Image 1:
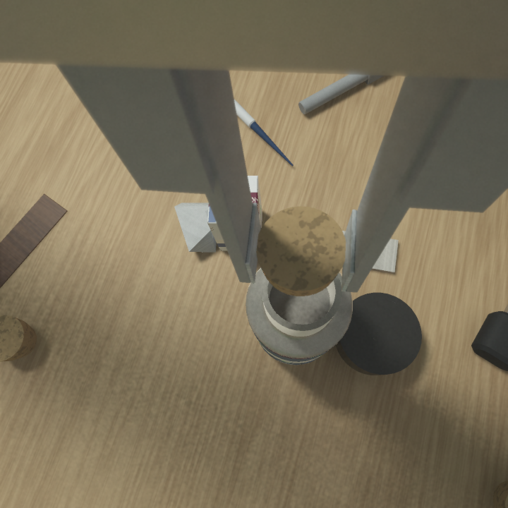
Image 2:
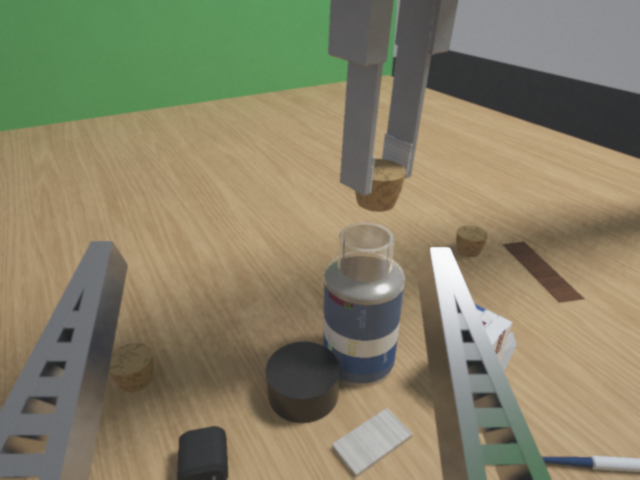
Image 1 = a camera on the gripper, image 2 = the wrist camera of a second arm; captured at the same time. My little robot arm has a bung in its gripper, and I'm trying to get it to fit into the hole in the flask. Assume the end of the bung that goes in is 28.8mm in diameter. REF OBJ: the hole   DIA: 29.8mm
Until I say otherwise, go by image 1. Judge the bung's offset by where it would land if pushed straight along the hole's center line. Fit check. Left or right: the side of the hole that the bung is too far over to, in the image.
Left

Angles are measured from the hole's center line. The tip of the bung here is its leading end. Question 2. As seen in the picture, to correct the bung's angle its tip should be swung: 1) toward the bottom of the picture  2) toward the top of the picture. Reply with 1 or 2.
2

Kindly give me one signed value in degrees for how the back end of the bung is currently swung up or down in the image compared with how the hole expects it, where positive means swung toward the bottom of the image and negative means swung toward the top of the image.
-2.5°

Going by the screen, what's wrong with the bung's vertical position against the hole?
It's high
